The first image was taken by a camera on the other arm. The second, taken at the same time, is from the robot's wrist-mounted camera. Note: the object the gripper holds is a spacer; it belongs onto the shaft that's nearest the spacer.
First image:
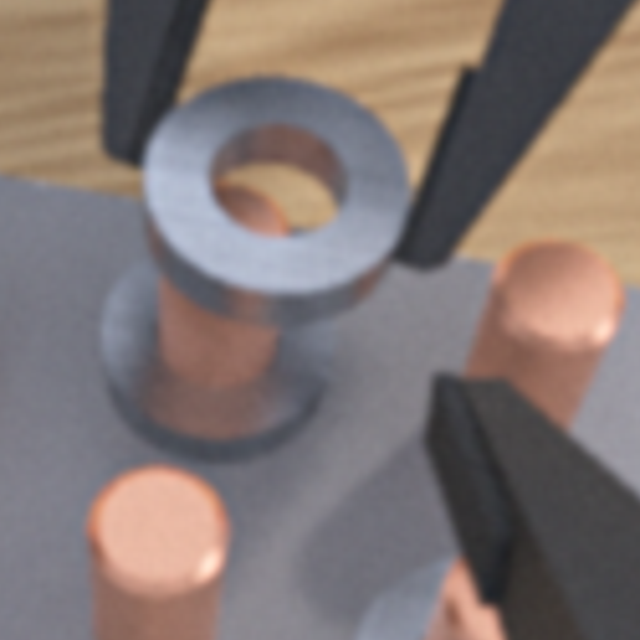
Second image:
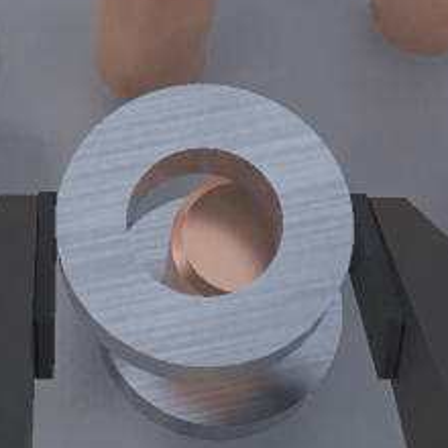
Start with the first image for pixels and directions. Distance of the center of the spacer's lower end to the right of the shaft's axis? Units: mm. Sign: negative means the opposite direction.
6
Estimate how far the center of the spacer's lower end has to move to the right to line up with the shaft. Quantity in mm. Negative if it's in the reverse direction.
-6
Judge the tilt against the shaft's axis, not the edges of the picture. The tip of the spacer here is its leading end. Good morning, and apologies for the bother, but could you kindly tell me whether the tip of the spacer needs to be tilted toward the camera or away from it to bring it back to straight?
Away
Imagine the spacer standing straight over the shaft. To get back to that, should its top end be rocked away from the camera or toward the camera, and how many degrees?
Toward the camera, 2.1 degrees.
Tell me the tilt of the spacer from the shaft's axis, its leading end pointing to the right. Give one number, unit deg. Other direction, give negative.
-2.3
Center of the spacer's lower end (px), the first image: (270, 219)
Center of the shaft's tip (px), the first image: (226, 229)
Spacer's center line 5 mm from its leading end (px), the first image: (274, 197)
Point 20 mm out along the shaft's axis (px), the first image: (232, 141)
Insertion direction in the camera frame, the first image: [0.03, 0.46, 0.89]
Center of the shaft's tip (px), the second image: (241, 236)
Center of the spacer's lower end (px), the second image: (200, 244)
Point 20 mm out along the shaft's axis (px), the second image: (261, 173)
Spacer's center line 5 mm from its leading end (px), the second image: (202, 231)
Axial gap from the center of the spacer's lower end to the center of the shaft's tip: 3 mm
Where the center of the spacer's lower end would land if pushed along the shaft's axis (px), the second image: (198, 252)
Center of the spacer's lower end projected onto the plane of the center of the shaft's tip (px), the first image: (269, 231)
